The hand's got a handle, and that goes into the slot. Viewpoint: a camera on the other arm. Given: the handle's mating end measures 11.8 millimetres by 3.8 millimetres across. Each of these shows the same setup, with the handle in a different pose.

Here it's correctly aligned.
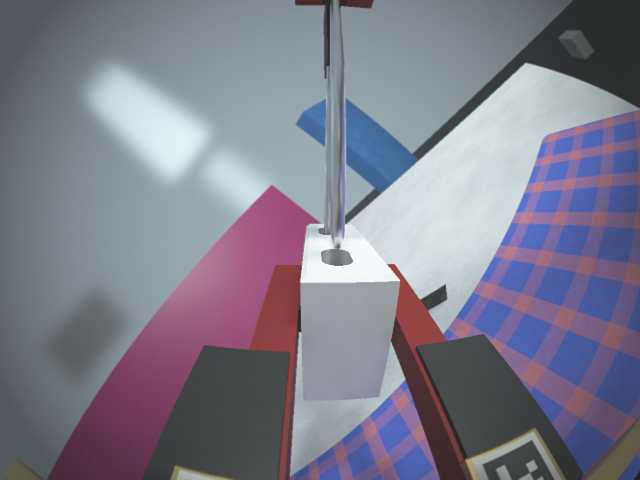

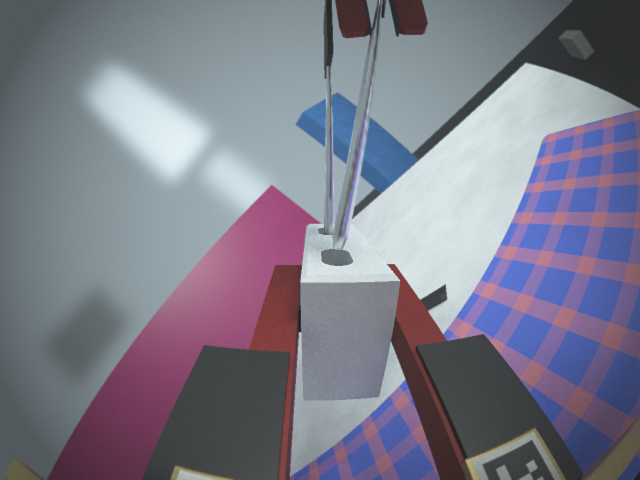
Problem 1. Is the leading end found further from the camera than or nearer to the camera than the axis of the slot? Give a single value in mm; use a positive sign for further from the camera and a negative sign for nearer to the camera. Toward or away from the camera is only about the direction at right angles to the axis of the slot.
-1.7
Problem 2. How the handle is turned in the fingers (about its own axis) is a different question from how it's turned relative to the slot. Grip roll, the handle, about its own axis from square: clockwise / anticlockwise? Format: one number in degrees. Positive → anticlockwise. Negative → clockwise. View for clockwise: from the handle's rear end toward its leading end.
2
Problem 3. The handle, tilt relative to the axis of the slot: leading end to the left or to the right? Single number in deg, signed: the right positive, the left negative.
-10
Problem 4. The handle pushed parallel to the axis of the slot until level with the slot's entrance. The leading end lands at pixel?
x=337, y=258
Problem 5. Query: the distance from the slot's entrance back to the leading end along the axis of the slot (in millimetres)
2.9

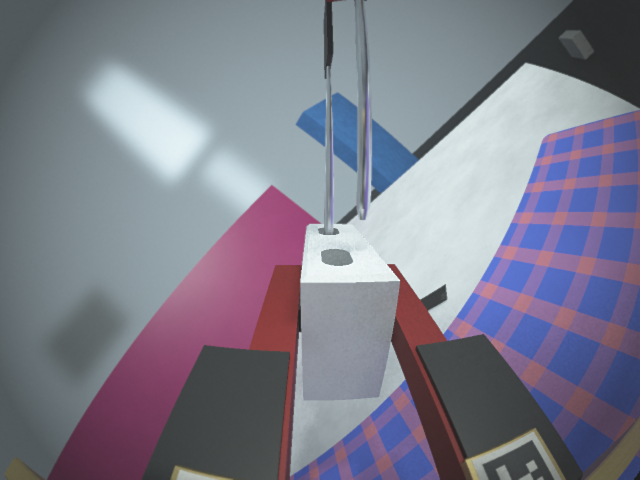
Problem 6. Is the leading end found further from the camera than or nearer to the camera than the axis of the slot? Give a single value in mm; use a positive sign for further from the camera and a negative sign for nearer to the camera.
8.6
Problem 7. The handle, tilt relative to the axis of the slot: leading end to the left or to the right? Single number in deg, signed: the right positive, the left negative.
0
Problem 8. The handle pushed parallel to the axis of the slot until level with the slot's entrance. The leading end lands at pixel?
x=361, y=250
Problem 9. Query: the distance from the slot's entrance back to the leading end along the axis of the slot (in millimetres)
11.2

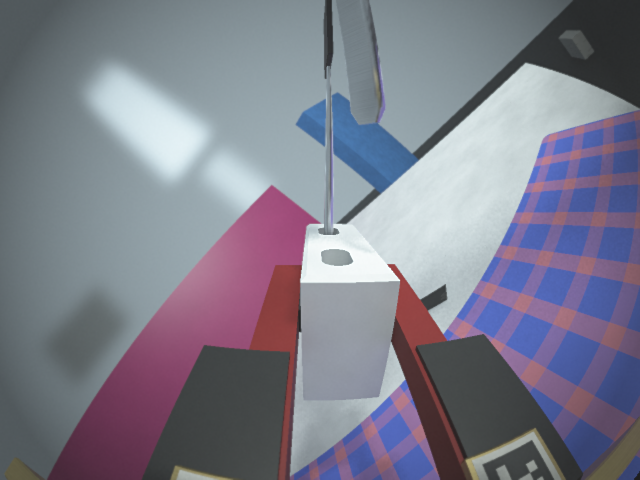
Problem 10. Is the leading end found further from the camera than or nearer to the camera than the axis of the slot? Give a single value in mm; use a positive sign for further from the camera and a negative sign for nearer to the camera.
-3.8
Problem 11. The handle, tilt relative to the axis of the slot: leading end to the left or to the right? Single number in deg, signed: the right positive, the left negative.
5
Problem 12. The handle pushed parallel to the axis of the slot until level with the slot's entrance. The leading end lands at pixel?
x=365, y=261
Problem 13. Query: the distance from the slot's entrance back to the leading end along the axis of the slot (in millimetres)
40.4

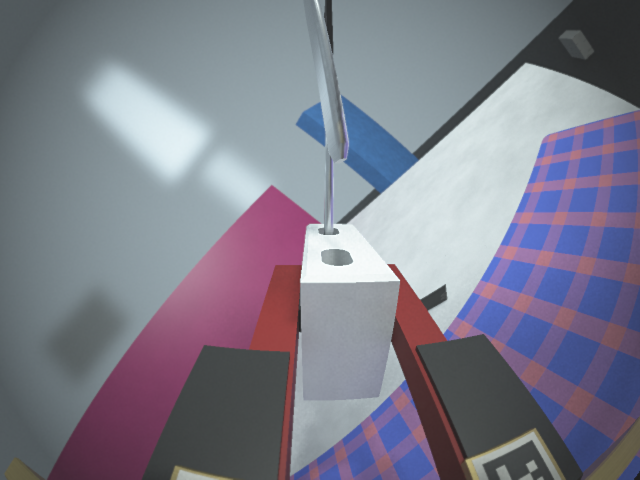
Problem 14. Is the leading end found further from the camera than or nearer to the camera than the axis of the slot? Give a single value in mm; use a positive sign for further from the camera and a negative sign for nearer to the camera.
-2.1
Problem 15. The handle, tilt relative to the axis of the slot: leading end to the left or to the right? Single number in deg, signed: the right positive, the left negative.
8
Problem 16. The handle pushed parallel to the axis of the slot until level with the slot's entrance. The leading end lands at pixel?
x=338, y=258
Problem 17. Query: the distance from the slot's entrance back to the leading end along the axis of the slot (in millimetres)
29.4

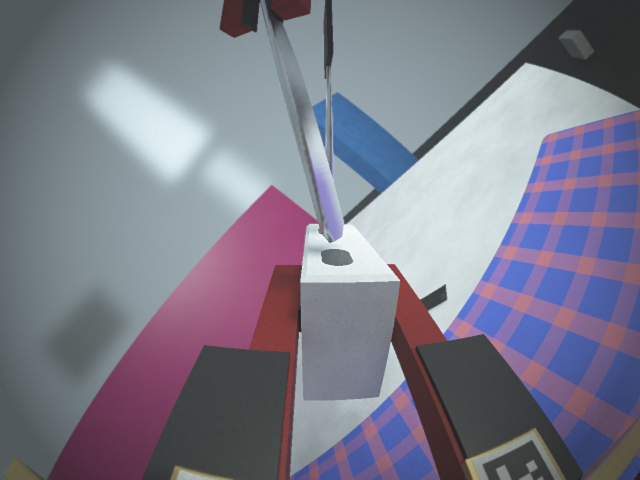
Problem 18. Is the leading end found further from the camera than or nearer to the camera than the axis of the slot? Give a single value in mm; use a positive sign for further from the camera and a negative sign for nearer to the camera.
5.5
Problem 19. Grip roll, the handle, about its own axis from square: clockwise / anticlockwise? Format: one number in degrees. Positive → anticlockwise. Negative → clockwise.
-12
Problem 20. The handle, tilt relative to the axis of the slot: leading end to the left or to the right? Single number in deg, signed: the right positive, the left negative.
15
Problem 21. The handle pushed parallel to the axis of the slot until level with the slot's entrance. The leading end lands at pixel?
x=335, y=251
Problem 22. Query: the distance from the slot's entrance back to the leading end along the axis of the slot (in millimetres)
4.3

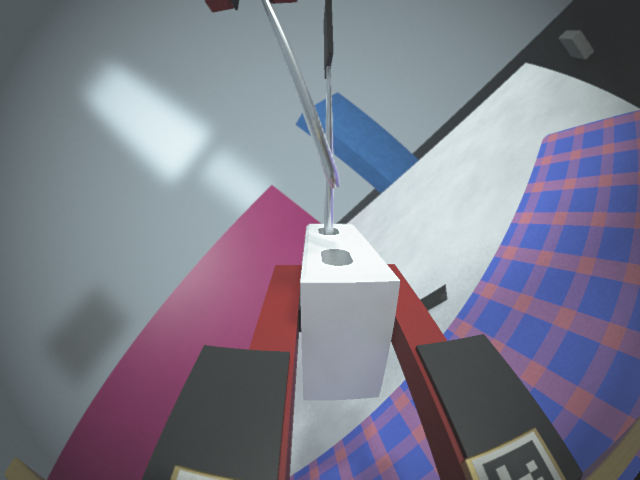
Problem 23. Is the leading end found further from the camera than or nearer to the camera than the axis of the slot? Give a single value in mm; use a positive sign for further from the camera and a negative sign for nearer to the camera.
5.3
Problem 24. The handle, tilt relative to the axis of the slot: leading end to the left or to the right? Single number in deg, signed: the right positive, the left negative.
19
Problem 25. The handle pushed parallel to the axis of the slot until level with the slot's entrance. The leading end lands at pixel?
x=334, y=251
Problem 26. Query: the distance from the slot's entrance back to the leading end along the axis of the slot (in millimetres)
21.3
